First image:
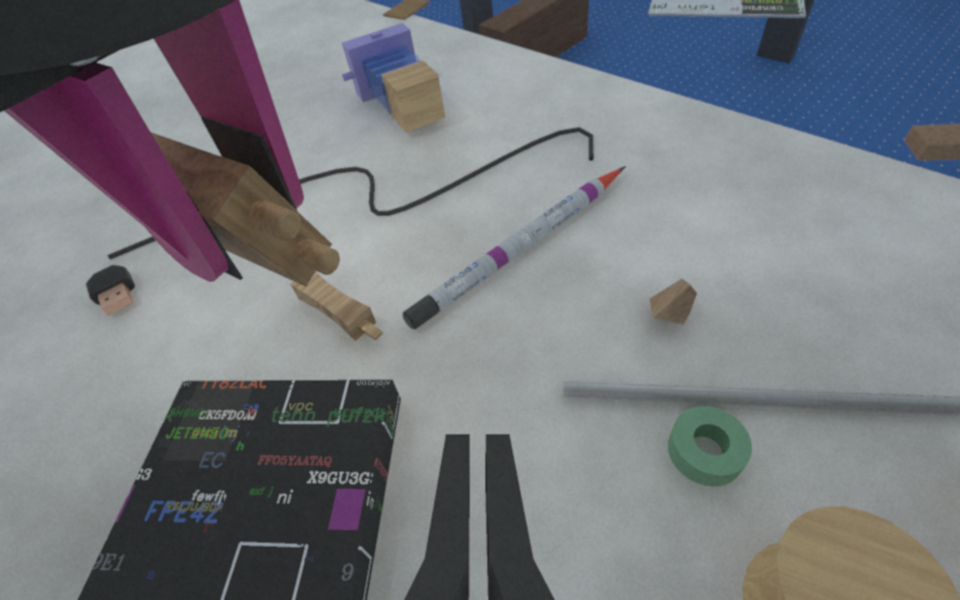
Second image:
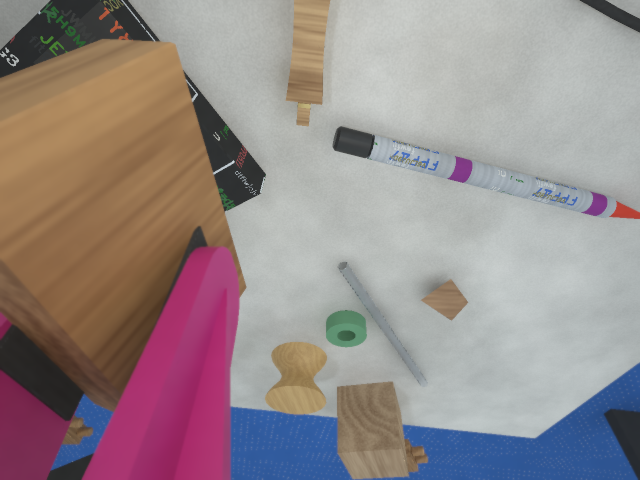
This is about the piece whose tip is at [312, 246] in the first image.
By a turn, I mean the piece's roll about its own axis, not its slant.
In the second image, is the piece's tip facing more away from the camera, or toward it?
away

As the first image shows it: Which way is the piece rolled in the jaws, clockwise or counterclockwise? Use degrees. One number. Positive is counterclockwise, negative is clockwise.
19

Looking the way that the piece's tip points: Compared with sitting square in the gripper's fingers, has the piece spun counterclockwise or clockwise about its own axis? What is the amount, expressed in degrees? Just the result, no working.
clockwise, 19 degrees
